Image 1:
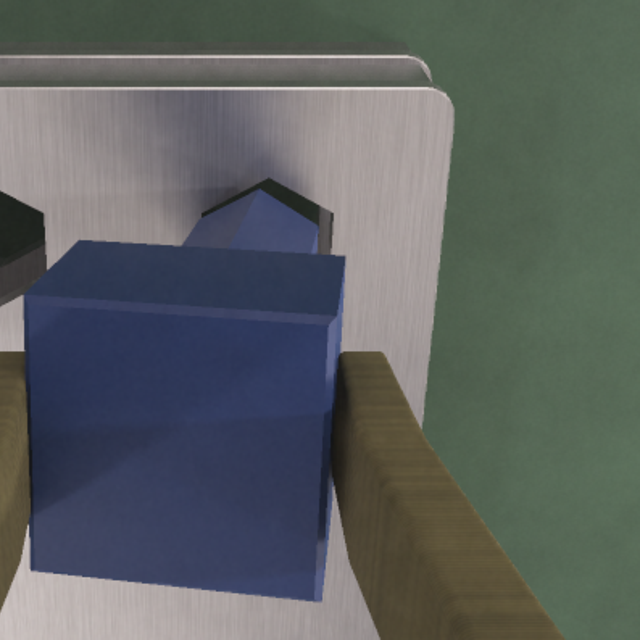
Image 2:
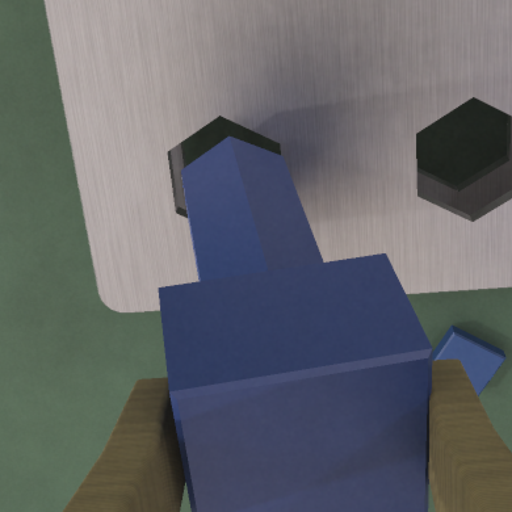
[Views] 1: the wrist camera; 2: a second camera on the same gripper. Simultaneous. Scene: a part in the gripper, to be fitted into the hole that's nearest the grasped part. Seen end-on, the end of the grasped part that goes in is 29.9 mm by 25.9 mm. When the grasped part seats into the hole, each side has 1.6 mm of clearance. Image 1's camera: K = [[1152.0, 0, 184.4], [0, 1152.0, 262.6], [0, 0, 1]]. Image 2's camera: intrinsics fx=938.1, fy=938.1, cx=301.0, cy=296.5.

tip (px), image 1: (257, 255)
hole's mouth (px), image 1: (266, 247)
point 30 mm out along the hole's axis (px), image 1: (276, 310)
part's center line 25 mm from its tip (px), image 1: (243, 289)
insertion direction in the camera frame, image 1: [0.00, -0.43, 0.90]
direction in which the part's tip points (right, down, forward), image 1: [0.17, -0.27, 0.95]
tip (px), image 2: (235, 189)
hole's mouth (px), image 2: (227, 179)
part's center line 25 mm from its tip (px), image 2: (248, 239)
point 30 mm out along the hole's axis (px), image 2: (217, 220)
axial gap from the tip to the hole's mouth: 6.1 mm
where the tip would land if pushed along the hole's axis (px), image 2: (236, 181)
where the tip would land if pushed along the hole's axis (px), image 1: (255, 244)
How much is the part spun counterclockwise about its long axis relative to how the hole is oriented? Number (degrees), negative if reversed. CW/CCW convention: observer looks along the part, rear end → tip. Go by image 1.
0.0
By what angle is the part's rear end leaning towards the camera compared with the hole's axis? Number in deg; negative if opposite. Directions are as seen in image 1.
11.1
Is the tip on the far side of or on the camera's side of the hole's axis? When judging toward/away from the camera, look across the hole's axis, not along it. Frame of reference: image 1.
camera's side
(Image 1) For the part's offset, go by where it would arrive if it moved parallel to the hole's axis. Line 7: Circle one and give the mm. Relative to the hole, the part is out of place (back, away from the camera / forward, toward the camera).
Forward, toward the camera, 1.3 mm
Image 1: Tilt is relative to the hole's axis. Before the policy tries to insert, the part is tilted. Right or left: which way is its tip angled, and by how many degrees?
Right, 8.3 degrees
